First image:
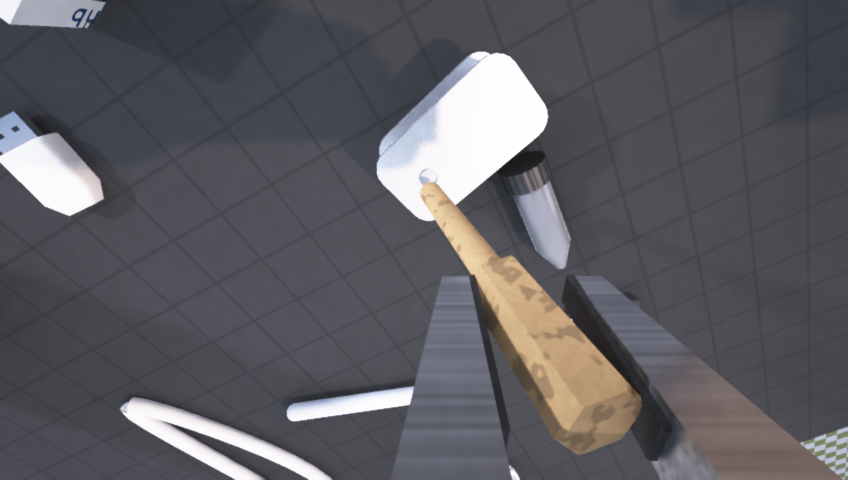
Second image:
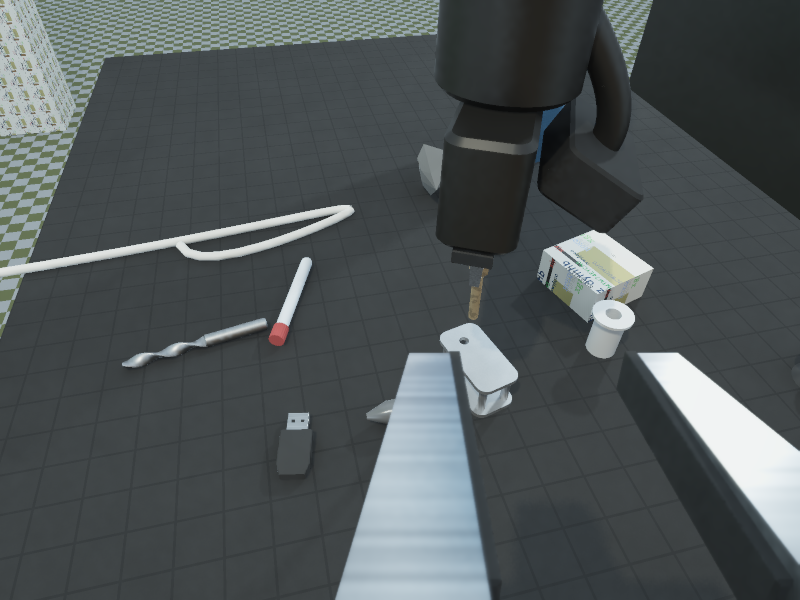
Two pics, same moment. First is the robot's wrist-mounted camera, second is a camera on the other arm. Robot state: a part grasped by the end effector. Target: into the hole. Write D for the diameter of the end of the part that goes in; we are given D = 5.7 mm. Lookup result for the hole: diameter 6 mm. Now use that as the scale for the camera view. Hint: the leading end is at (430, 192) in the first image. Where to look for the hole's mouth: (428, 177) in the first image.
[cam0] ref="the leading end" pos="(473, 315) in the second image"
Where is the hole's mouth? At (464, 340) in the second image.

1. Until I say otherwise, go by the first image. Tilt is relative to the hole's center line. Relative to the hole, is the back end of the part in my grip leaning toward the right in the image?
Yes
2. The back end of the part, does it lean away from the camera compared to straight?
Yes
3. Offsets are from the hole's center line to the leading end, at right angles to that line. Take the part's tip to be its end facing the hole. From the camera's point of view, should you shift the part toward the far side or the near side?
The far side
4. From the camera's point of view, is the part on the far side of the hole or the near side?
The near side
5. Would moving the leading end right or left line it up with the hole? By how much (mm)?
Right, 0.5 mm
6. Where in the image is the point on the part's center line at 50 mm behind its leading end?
(524, 317)
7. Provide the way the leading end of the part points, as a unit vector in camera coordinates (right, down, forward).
[-0.25, -0.46, 0.85]
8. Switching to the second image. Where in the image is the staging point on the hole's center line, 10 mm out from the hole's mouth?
(465, 329)
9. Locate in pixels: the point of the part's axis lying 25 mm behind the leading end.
(476, 289)
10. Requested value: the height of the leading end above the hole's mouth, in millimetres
21.2 mm
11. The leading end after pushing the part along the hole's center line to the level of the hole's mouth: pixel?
(469, 340)
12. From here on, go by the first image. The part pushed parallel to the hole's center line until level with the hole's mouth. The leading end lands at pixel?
(424, 167)
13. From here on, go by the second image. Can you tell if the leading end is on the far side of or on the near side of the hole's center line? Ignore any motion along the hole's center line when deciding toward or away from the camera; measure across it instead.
Far side
